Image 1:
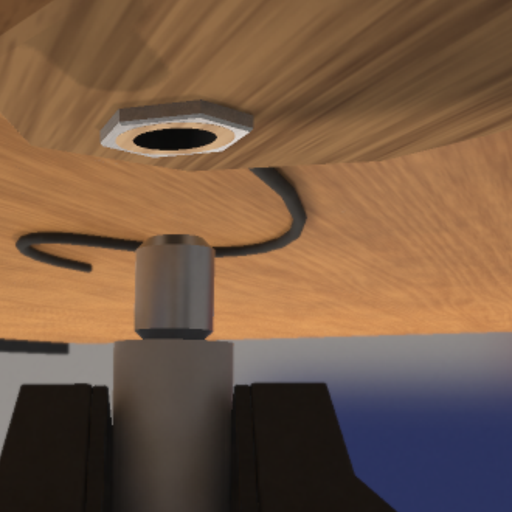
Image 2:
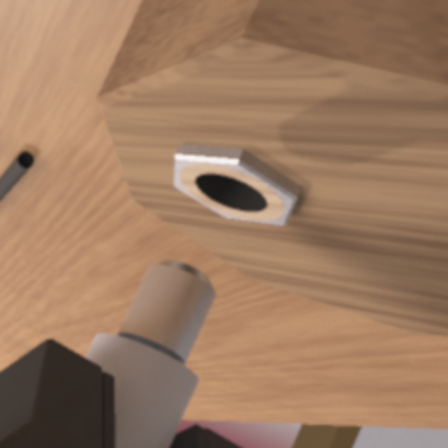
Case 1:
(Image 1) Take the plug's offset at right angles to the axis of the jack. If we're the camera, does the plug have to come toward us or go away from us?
toward us

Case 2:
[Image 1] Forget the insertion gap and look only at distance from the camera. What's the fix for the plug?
Move it toward the camera.
